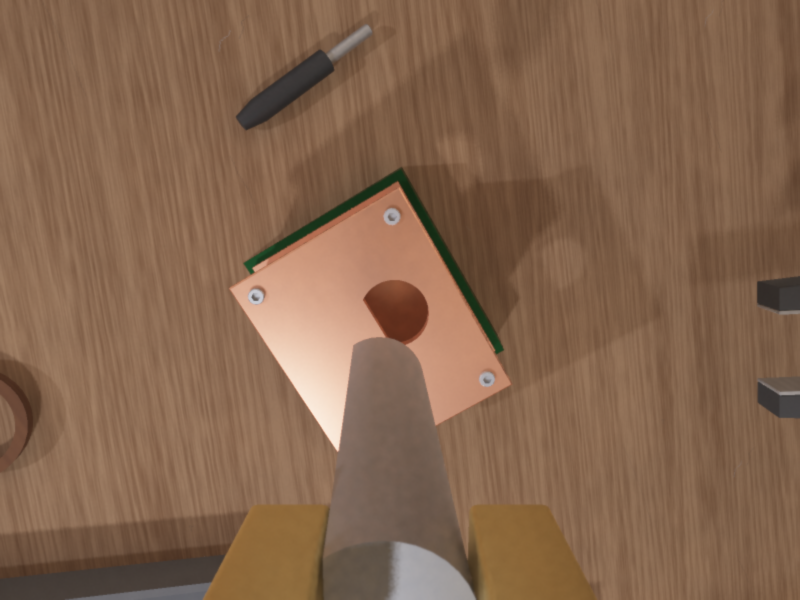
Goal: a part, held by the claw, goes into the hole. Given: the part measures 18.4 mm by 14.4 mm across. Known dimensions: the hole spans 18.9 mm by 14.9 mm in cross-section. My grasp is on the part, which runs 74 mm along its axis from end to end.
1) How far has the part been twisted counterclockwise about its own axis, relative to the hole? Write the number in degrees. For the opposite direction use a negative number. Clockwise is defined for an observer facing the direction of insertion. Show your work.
Across its tip, its midline runs from (344, 380) to (414, 379)
Matched to the hole, that would run from (349, 397) to (409, 362)
So it's rolled about 30° clockwise
Answer: -30
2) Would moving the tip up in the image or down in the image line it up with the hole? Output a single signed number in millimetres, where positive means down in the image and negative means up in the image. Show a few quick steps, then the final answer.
Tip at (379, 380), hole at (394, 313)
Gap along the axis ≈ 44.0 mm
Pushed straight in, it lands at (381, 323)
Its miss has a component of 10.2 px down in the image
Scale that way ≈ 3.54 px/mm
Offset = 10.2 / 3.54 = 2.9 mm
Answer: -2.9
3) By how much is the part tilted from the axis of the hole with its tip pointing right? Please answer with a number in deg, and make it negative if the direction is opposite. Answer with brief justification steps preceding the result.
Tip at (379, 380)
50 mm back along its center line: (380, 501)
If it were straight, that would be at (373, 515)
The difference has a component of 6.9 px right
At about 7.72 px/mm, that's 6.9 / 7.72 = 0.9 mm
Its tail end leans asin(0.9 / 50) = 1° that way, so its tip points left
Answer: -1
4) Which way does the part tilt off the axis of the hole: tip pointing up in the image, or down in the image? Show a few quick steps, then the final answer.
Tip at (379, 380)
50 mm back along its center line: (380, 501)
If it were straight, that would be at (373, 515)
The difference has a component of 13.4 px up in the image
At about 6.94 px/mm, that's 13.4 / 6.94 = 1.9 mm
Its tail end leans asin(1.9 / 50) = 2° that way, so its tip points down in the image
Answer: down
